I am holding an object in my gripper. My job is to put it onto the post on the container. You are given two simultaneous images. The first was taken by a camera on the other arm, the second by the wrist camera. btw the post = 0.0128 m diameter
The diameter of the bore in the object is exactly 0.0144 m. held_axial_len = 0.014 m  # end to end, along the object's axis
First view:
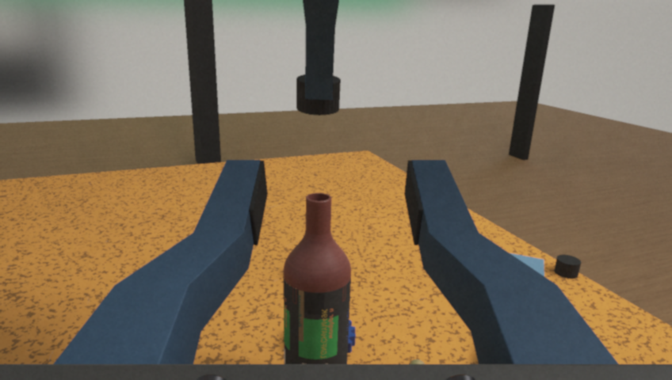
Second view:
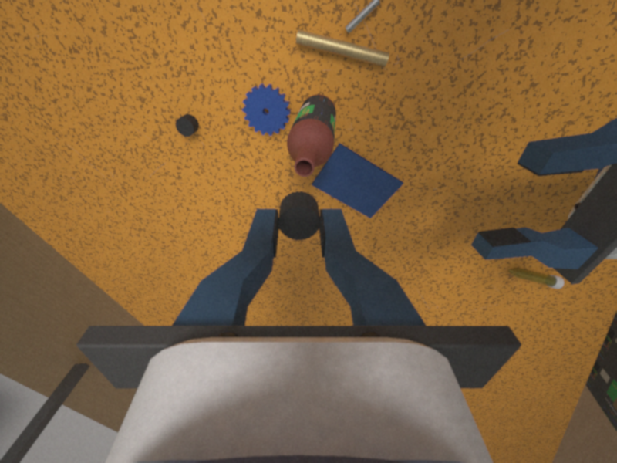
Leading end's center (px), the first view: (317, 108)
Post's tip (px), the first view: (318, 197)
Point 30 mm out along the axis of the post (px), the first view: (319, 137)
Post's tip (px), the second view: (304, 167)
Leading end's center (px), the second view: (299, 208)
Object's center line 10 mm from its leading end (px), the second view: (299, 219)
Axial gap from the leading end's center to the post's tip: 44.3 mm
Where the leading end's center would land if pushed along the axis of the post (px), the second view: (307, 169)
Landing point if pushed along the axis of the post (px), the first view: (316, 198)
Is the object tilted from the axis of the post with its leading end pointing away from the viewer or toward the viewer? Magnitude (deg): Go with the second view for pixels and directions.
2.2 degrees away
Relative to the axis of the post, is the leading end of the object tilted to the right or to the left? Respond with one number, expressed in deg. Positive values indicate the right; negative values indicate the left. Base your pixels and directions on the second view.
-7.0
